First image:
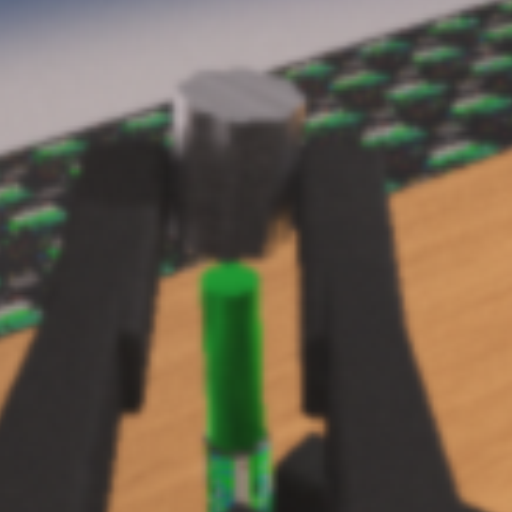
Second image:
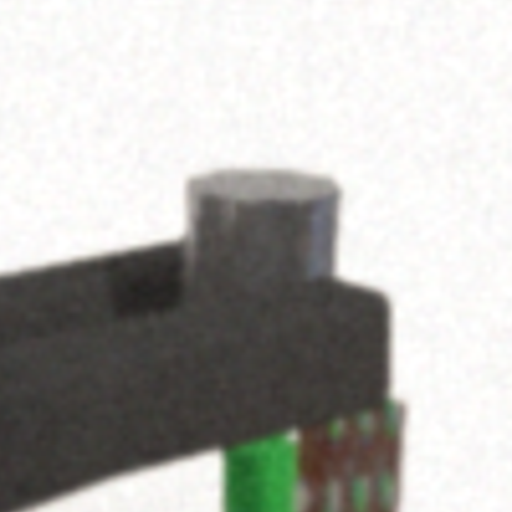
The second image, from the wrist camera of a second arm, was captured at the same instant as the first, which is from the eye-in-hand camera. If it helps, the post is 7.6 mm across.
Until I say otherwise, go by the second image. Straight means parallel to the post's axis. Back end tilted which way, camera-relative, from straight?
Toward the camera.
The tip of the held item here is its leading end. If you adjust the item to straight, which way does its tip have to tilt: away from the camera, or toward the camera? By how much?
Toward the camera, 5 degrees
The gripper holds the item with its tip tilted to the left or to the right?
The tip is tilted to the left.
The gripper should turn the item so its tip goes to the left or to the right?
So the tip goes to the right.
